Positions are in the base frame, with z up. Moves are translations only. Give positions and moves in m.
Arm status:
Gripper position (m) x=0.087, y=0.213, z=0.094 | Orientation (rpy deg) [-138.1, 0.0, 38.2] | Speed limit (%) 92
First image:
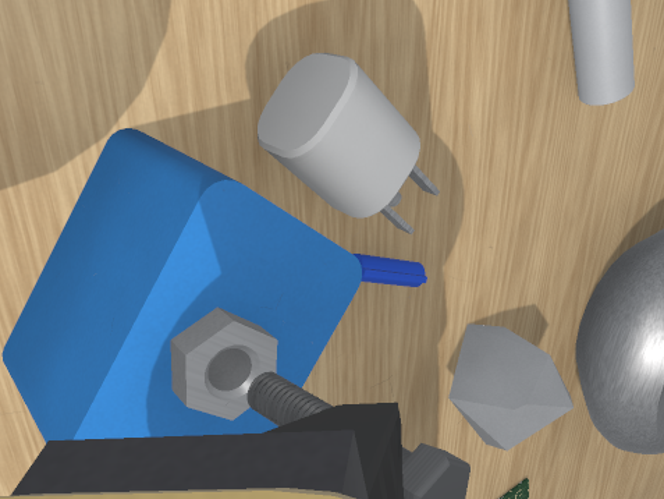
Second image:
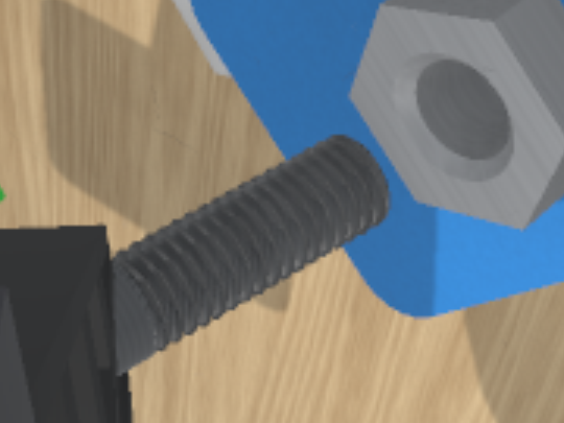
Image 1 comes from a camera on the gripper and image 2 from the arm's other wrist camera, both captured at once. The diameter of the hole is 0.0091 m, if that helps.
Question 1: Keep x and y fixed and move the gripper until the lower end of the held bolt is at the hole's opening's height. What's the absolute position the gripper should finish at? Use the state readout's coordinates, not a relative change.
x=0.087, y=0.213, z=0.084
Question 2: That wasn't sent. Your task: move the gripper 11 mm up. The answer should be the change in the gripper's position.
x=0.000, y=0.000, z=0.011
